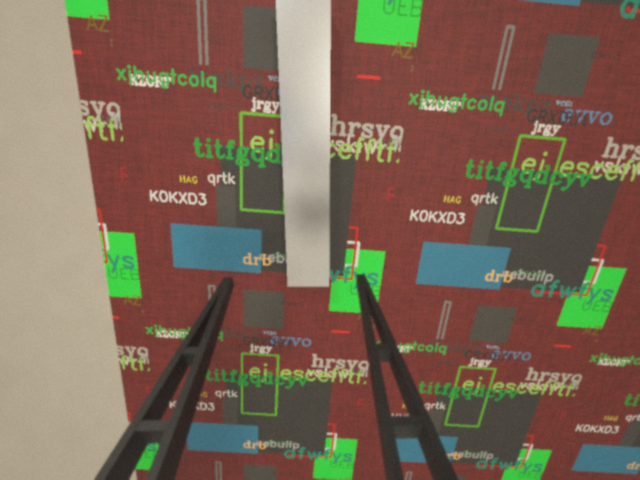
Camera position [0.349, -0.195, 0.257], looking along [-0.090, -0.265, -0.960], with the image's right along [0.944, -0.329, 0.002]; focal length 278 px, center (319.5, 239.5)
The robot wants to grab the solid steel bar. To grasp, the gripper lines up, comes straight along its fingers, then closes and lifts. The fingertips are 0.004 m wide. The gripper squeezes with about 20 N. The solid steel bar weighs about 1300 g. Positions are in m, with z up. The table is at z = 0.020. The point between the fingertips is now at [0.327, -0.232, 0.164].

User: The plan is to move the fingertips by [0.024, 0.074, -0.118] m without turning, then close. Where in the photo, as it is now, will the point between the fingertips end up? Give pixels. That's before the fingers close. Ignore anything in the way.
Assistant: [304, 106]

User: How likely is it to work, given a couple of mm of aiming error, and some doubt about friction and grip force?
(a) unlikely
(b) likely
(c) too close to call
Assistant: a

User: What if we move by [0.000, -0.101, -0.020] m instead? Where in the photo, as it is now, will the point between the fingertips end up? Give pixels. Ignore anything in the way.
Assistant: [364, 428]

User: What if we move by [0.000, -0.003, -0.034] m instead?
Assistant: [303, 257]

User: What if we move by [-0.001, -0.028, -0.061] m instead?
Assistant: [318, 278]

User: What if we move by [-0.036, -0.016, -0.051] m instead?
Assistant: [253, 285]

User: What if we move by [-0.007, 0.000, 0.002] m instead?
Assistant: [276, 288]

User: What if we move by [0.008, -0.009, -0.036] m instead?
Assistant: [322, 260]

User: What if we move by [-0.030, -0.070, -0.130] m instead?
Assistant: [303, 297]

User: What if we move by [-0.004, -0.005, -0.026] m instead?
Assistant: [295, 267]
